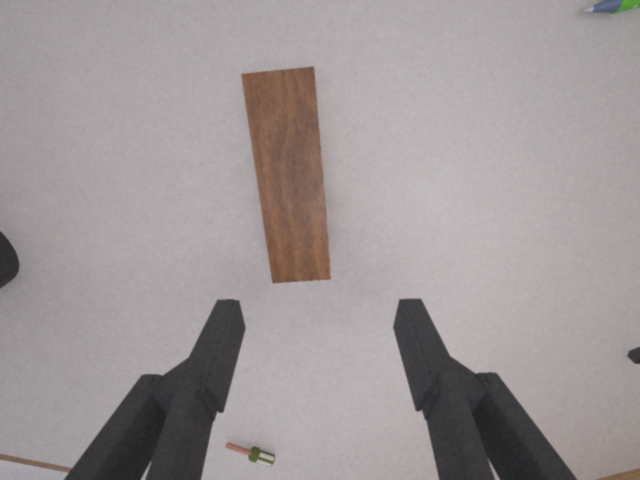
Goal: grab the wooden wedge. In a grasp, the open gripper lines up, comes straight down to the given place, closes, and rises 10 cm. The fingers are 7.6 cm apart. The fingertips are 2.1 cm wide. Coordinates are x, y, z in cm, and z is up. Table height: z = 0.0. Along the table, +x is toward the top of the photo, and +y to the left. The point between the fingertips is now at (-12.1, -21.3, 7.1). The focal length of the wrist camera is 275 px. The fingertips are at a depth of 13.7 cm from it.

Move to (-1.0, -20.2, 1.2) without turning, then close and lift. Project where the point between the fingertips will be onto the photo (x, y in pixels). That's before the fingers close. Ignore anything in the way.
(294, 42)

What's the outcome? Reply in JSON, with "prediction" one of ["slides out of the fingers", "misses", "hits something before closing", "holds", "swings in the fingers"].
{"prediction": "misses"}

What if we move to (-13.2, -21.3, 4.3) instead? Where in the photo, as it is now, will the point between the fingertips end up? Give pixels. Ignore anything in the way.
(319, 288)

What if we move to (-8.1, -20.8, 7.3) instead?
(307, 249)
